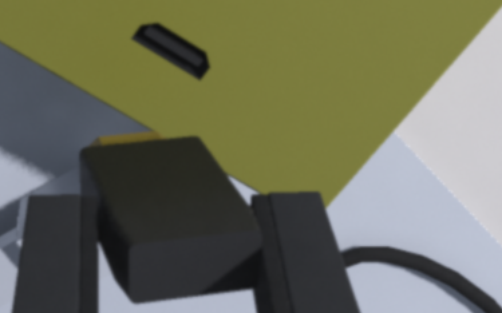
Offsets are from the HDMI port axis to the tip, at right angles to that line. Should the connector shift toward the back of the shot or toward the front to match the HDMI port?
Toward the front

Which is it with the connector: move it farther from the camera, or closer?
Move it closer to the camera, 11.0 mm.

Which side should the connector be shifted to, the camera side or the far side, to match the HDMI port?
The camera side, 11.0 mm.

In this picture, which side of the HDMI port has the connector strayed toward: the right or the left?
It has strayed toward the left.

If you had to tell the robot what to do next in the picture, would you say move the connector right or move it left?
I'd say move it right.

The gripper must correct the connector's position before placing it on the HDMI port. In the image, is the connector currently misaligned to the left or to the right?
To the left

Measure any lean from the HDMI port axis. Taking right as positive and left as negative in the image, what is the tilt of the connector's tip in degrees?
-11.0°

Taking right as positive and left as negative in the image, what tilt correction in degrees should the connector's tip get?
11.0°

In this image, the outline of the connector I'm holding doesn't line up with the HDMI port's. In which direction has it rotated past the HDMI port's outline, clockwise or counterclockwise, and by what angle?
Counterclockwise, 33.8°.

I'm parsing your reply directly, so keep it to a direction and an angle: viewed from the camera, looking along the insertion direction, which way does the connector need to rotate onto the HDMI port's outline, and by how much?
clockwise 33.8°

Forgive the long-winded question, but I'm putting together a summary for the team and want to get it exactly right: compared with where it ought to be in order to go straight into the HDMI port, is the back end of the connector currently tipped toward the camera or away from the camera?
Toward

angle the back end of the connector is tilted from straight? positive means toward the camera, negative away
+1.6°
